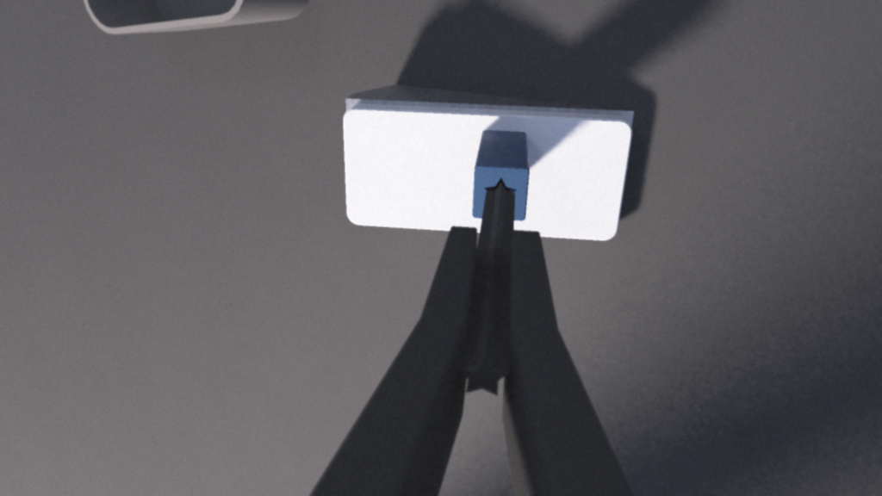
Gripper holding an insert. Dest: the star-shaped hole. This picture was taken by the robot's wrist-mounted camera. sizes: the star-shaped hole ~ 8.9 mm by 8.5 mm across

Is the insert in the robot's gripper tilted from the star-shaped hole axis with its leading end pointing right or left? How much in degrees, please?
1° right
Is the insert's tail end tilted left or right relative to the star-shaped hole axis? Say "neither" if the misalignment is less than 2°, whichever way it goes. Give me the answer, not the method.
neither
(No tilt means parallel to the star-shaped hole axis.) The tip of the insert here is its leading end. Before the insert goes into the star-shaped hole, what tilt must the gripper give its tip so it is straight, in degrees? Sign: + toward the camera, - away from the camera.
-2°
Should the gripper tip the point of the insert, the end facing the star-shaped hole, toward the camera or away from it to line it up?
Away from it
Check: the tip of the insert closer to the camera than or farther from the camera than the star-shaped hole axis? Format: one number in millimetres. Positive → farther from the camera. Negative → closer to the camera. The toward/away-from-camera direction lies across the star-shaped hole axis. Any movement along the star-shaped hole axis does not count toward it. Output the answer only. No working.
-2.4
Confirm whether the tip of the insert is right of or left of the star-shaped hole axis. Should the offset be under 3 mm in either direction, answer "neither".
neither
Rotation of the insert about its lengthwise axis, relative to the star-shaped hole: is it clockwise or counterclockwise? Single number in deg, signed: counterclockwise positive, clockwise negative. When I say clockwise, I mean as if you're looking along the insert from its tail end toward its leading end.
0
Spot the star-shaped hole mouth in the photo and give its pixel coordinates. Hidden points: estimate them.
(500, 193)
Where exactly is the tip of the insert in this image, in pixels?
(500, 196)
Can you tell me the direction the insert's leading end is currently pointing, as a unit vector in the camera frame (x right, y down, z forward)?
[0.12, -0.42, 0.90]
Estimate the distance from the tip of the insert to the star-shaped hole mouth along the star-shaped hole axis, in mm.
9.4
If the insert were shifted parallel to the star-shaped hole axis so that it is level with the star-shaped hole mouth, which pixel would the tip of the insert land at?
(501, 185)
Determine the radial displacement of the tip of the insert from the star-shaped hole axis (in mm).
2.4
